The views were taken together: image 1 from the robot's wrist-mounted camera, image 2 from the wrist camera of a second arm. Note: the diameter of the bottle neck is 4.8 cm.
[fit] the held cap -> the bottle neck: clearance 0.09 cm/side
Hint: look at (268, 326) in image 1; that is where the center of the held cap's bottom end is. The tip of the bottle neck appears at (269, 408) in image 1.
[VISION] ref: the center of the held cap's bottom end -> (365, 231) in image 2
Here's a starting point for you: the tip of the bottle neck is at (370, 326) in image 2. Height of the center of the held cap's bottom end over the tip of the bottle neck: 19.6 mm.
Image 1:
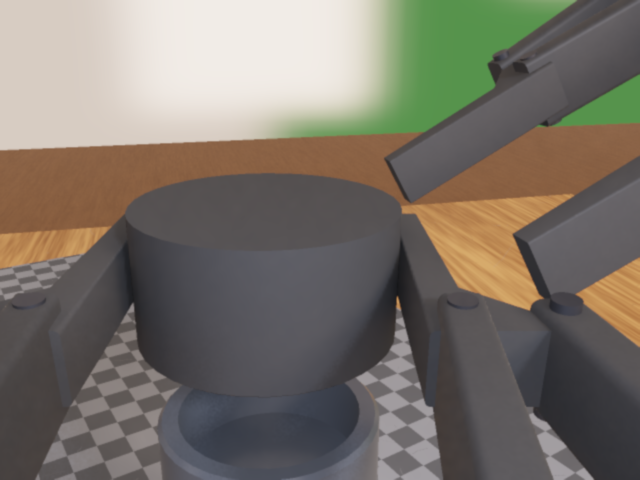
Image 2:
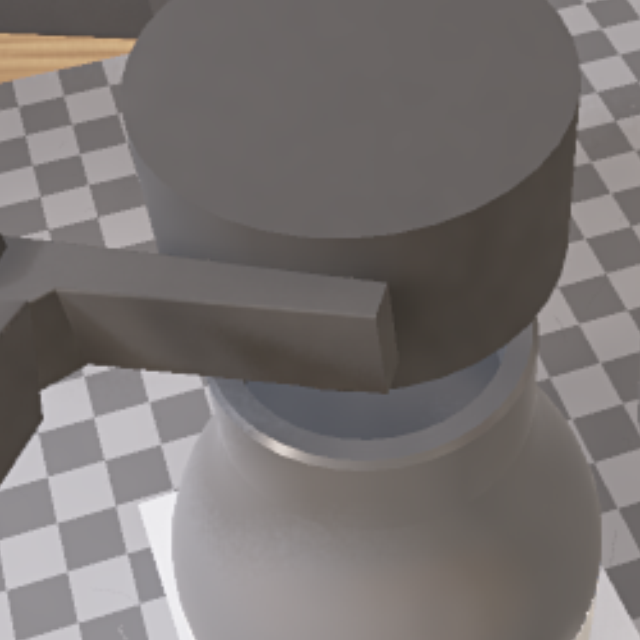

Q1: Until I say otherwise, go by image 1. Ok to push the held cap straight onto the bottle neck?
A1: Yes. It's lined up and straight, so push it straight on.
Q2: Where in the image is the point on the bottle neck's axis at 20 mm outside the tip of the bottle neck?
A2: (267, 326)
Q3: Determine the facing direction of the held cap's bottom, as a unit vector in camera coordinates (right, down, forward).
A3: [-0.01, 0.94, 0.33]
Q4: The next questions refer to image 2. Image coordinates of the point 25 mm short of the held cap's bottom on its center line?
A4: (352, 82)
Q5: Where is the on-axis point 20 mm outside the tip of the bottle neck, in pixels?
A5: (361, 227)
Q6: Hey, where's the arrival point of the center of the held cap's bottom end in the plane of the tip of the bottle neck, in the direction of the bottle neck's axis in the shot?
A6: (373, 328)
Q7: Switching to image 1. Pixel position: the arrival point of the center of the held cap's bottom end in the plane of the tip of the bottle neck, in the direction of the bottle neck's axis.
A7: (270, 406)
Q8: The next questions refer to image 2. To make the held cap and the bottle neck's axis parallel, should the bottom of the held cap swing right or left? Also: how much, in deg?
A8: 0°
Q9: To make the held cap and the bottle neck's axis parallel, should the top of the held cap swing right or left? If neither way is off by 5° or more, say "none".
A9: none
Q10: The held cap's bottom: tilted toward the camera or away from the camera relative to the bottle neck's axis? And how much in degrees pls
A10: Away, 1°
